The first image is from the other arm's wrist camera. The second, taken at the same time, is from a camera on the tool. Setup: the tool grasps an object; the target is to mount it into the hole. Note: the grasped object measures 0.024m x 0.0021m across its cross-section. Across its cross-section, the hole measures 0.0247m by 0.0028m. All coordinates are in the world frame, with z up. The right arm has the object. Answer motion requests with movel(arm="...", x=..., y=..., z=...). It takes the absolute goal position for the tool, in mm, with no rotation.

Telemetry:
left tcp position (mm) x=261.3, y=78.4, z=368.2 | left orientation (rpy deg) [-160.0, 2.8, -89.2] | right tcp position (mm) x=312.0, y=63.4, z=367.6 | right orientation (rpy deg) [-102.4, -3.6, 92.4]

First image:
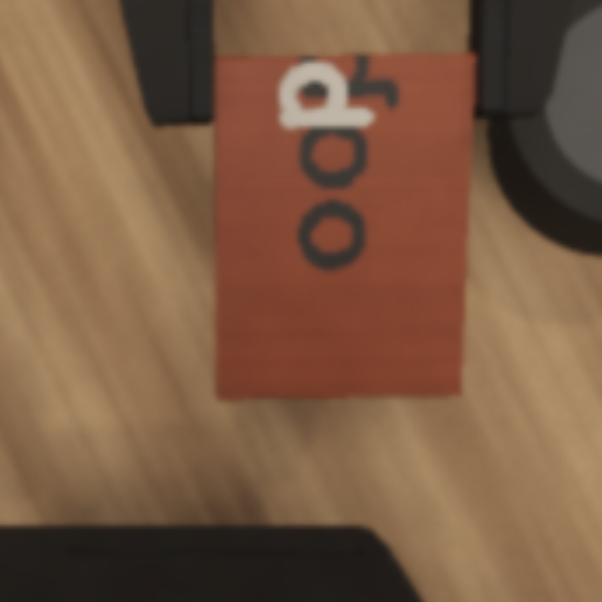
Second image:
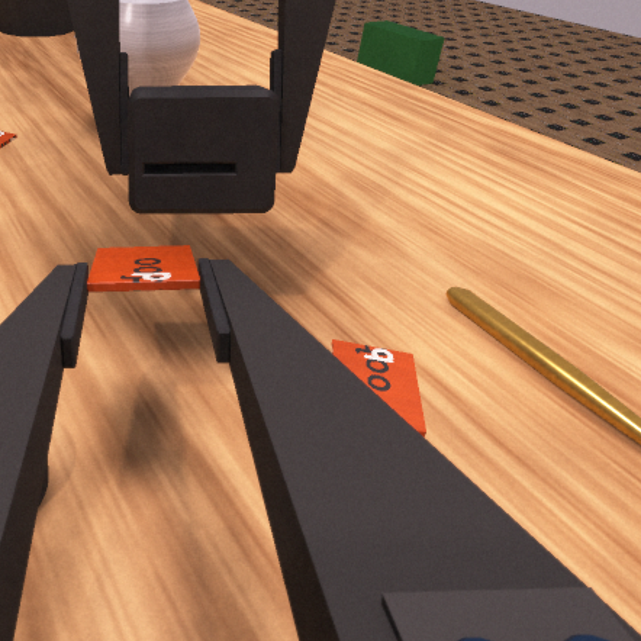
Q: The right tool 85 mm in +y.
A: movel(arm="right", x=312.0, y=148.4, z=367.6)
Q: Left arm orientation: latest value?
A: [-160.0, 2.8, -89.2]
